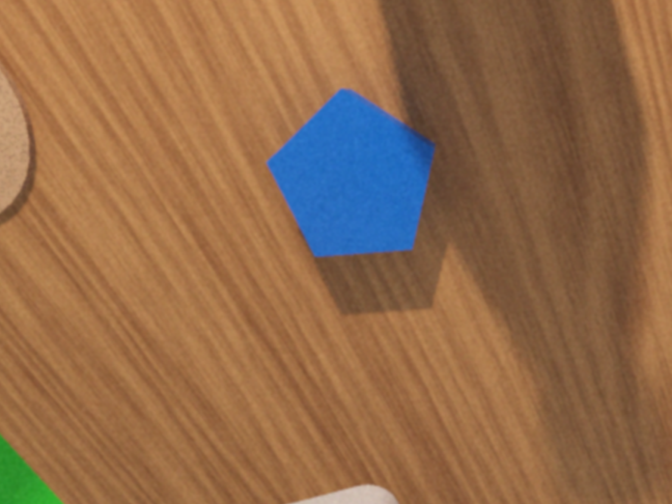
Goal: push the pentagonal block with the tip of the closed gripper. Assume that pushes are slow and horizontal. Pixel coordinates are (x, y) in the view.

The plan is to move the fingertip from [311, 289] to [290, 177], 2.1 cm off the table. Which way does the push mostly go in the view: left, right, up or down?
up

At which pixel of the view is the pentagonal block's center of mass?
[358, 179]

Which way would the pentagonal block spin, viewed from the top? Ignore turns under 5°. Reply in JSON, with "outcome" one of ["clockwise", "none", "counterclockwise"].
{"outcome": "clockwise"}
